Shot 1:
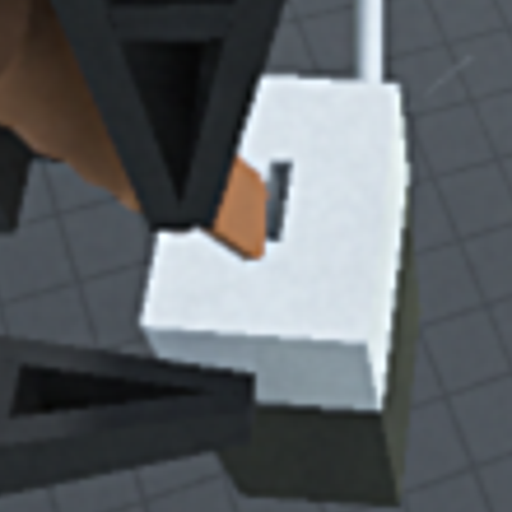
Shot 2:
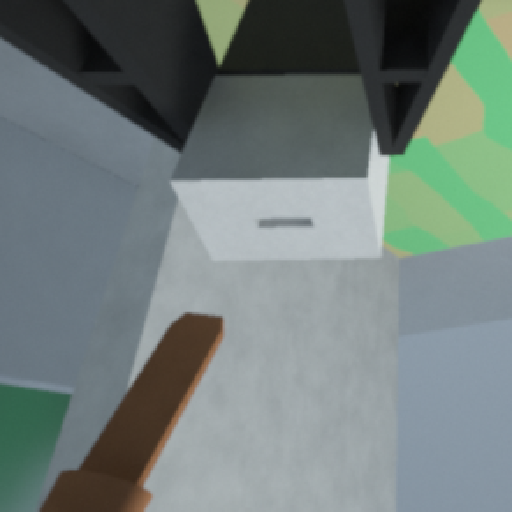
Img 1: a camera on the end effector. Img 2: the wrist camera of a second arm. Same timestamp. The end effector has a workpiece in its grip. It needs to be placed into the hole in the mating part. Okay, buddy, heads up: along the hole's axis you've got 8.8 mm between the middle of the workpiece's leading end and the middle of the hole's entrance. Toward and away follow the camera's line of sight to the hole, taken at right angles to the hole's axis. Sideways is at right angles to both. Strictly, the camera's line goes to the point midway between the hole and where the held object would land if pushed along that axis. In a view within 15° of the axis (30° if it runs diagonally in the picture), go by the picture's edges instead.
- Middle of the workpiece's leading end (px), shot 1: (260, 223)
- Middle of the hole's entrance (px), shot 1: (275, 200)
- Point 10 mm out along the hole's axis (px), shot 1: (254, 128)
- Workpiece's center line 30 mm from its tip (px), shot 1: (31, 44)
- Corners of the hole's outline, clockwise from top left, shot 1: (269, 159), (293, 161), (281, 241), (256, 240)
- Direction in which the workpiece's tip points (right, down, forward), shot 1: [0.13, 0.31, 0.94]
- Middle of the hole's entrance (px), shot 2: (284, 222)
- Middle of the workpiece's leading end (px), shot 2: (205, 316)
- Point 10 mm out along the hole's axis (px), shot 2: (260, 323)
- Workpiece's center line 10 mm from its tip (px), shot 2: (133, 438)
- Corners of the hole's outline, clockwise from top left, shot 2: (254, 218), (311, 217), (314, 226), (257, 227)
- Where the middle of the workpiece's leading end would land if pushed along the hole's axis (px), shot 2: (232, 229)
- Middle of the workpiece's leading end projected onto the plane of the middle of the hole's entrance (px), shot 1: (278, 280)

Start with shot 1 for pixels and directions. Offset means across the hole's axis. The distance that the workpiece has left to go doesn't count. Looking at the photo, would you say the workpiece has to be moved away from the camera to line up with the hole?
Yes

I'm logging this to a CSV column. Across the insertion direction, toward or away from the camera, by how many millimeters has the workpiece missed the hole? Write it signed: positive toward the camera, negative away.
5.3

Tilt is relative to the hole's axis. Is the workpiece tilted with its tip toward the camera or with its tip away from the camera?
It's tilted 7° with its tip away from the camera.

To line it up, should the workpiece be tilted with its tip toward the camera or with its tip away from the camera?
Tilt it 7° with its tip toward the camera.

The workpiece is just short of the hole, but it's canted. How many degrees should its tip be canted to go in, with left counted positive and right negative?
+11°

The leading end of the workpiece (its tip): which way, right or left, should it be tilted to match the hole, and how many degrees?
Left, 11°

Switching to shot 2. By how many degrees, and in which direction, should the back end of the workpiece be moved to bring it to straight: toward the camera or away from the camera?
3°, away from the camera

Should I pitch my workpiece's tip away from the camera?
No.

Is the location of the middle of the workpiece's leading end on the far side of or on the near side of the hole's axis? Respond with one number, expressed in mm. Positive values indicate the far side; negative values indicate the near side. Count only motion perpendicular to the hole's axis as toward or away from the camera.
2.8

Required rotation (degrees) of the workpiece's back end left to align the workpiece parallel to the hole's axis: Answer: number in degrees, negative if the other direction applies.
-13

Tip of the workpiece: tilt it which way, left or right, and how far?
13° to the left
